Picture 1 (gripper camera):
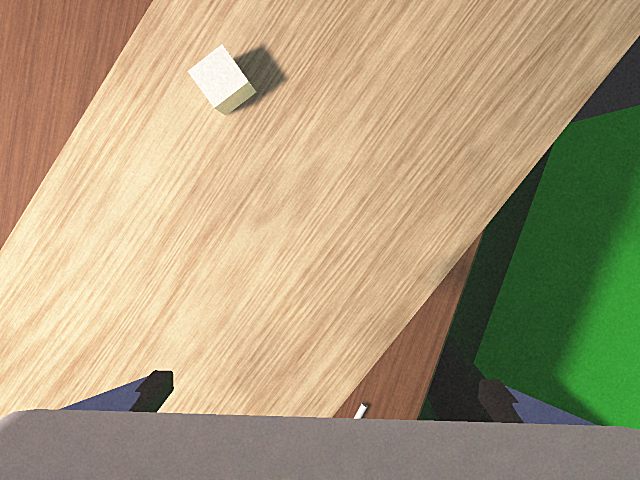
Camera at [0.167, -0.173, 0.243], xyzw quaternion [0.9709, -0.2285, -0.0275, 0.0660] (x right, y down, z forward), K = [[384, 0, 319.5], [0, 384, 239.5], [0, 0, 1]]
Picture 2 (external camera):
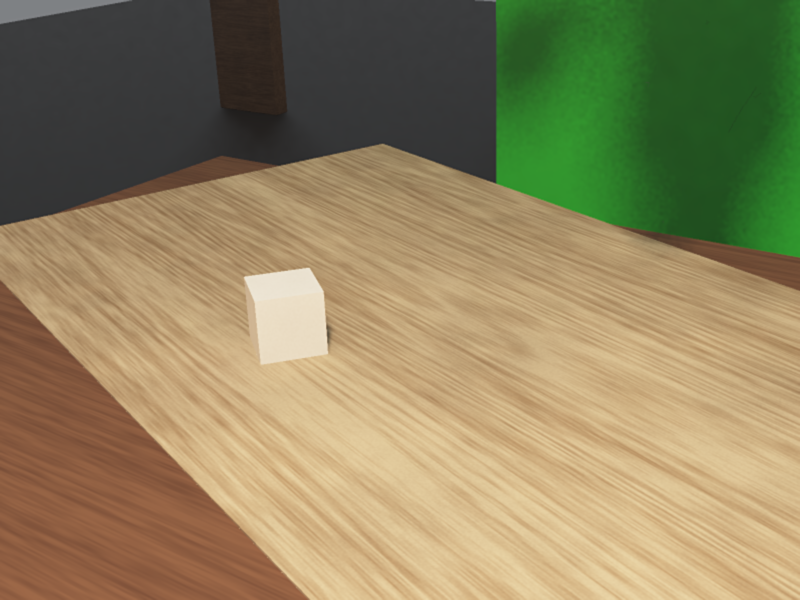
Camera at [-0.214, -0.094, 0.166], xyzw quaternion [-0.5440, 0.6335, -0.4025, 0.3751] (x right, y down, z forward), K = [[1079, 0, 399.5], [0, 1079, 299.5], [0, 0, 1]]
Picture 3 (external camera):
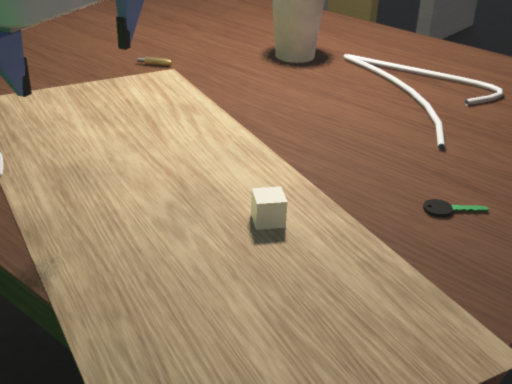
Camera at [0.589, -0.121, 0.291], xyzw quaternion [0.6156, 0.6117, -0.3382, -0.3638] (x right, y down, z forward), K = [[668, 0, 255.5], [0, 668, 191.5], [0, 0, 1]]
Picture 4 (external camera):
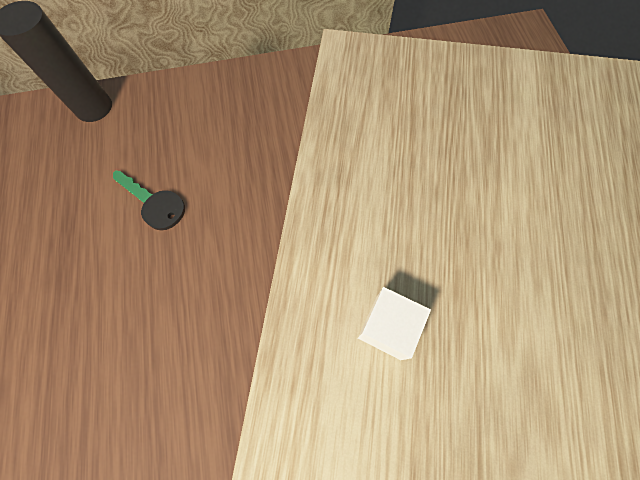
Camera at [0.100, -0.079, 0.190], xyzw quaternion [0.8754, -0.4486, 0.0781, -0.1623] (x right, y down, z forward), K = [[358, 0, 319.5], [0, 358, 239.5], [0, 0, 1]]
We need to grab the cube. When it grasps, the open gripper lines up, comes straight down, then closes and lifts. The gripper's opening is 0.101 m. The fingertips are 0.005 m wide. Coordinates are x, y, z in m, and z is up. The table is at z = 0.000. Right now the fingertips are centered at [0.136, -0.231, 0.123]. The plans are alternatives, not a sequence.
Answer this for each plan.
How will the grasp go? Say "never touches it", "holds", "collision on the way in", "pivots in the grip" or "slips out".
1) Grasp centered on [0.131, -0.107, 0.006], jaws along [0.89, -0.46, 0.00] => slips out
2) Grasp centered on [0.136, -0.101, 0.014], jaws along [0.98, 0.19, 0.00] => holds
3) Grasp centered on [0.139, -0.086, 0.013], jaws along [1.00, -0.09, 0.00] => holds
